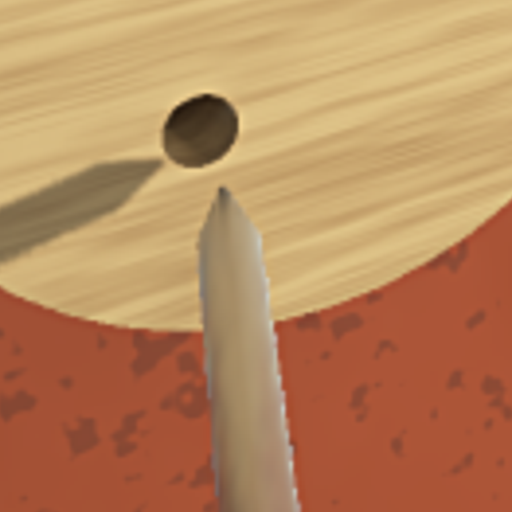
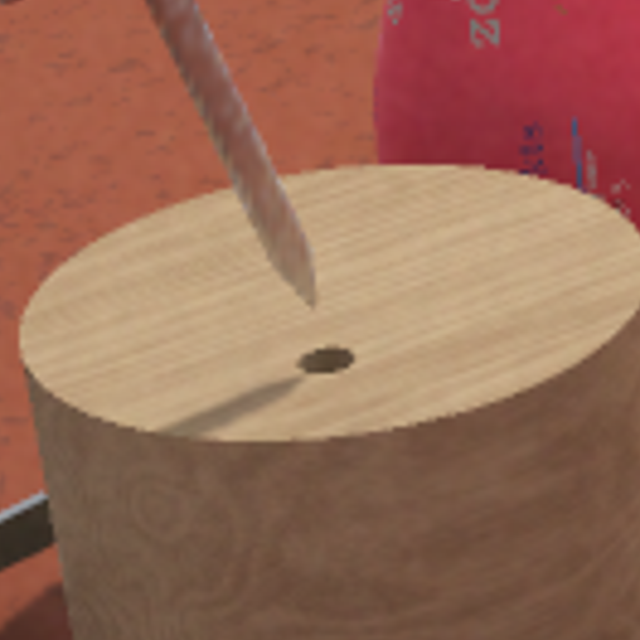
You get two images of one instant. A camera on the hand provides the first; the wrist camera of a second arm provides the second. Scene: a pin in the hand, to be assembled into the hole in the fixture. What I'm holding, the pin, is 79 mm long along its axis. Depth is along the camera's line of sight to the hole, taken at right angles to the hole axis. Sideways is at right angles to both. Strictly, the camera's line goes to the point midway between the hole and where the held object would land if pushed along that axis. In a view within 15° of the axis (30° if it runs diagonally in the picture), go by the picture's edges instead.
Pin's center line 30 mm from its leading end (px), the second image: (205, 75)
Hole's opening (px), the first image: (200, 131)
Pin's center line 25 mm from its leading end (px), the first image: (248, 423)
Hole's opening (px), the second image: (326, 360)
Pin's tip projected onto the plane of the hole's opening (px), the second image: (323, 367)
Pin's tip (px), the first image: (223, 189)
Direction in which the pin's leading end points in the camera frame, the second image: [0.38, 0.78, 0.50]
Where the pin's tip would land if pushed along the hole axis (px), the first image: (190, 147)
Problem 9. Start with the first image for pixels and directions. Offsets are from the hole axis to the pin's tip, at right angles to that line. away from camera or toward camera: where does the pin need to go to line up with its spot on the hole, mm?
toward camera, 1 mm
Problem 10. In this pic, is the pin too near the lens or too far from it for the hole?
Too far
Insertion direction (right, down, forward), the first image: [-0.43, -0.37, 0.83]
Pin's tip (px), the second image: (315, 306)
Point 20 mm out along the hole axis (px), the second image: (302, 185)
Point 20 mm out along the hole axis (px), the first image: (303, 261)
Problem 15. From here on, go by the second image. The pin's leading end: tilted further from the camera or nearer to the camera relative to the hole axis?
Further
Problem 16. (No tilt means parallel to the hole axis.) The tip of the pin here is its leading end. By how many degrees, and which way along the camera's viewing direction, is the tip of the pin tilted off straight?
9.6° away from the camera
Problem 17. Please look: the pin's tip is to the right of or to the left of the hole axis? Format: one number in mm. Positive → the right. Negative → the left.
0
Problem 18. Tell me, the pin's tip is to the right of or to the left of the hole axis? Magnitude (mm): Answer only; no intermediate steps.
0 mm
